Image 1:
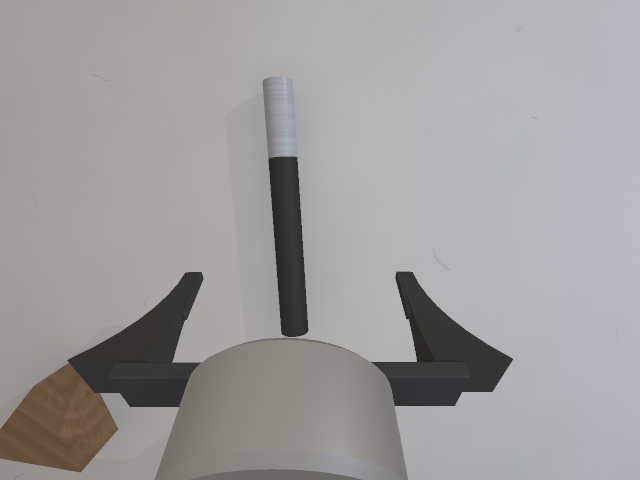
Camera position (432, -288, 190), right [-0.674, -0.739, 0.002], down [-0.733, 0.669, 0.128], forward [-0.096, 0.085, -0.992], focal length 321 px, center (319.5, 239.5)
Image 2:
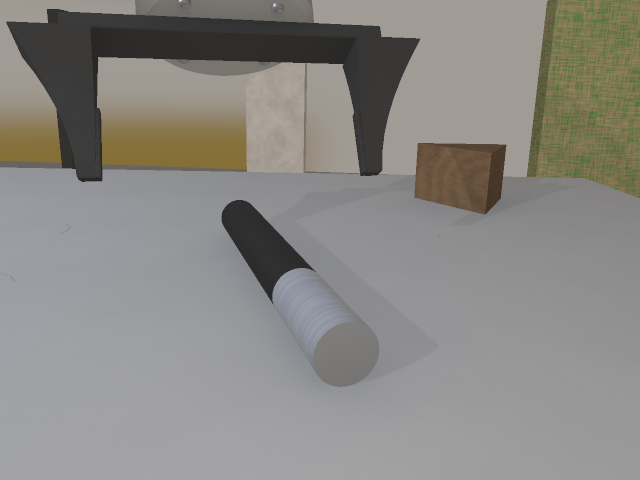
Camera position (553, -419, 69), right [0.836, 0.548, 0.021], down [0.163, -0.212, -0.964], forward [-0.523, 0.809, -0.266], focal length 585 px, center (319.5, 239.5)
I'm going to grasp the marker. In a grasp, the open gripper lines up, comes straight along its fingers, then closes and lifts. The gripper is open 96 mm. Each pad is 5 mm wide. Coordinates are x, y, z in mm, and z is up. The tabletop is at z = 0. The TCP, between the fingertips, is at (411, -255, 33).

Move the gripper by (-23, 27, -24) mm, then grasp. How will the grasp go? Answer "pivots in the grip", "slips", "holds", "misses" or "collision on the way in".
holds
